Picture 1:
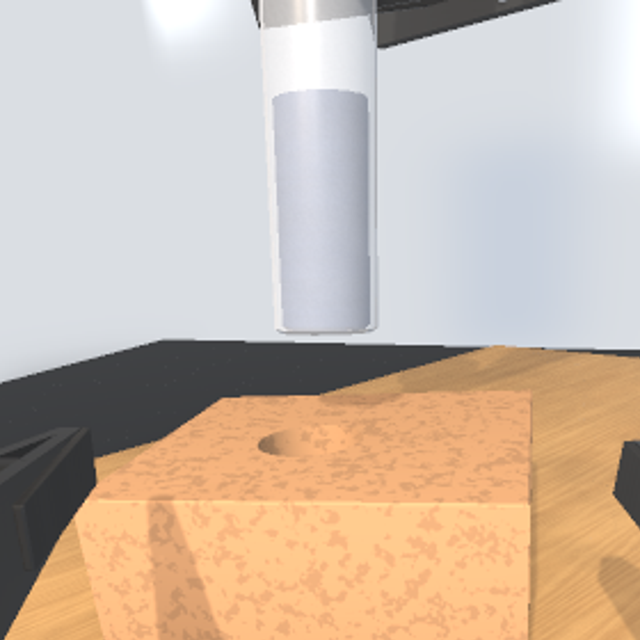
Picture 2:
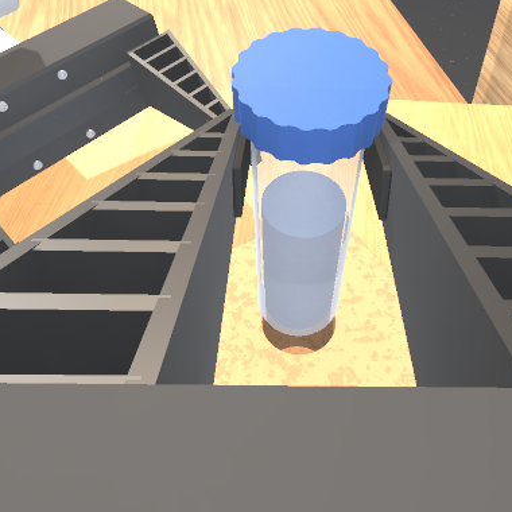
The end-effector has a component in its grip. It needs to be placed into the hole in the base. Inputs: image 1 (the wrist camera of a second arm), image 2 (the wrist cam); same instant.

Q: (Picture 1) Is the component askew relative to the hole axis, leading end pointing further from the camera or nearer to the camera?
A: Nearer
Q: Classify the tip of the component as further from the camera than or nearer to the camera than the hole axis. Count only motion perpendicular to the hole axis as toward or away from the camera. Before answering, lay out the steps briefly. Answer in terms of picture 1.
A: Picture 1: leading end at [326, 331], hole at [310, 439]
Picture 2: leading end at [298, 300], hole at [298, 321]
Let g be the gap along the axis, d the offset away from picture 1's camera, and s the offset to the right in picture 1
s ≈ 7.6 mm
In picture 1 it looks 29.5 mm out along the axis: 0.96 g + 0.28 d - 0.01 s = 29.5
In picture 2 it looks -0.5 mm across the axis (right is positive): 0.75 d - 0.66 s = -0.5
Solving: g = 29.1 mm, d = 6.0 mm
Answer: Further
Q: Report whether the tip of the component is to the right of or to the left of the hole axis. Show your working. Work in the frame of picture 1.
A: Leading end at [326, 331], hole at [310, 439]
Gap along the axis ≈ 29.0 mm
Pushed straight in, it lands at [335, 431]
Its miss has a component of 26.1 px to the right
Scale that way ≈ 3.43 px/mm
Offset = 26.1 / 3.43 = 7.6 mm
Answer: Right
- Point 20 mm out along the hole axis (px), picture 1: [302, 370]
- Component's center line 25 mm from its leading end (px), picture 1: [324, 235]
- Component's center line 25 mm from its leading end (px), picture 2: [300, 263]
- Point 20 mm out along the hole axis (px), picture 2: [299, 292]
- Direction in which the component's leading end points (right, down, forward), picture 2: [-0.03, 0.64, 0.77]
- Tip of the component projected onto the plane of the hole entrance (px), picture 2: [296, 342]
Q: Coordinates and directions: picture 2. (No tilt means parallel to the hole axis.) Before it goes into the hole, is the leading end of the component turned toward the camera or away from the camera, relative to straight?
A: away
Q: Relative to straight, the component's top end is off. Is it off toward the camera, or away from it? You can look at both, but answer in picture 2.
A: toward
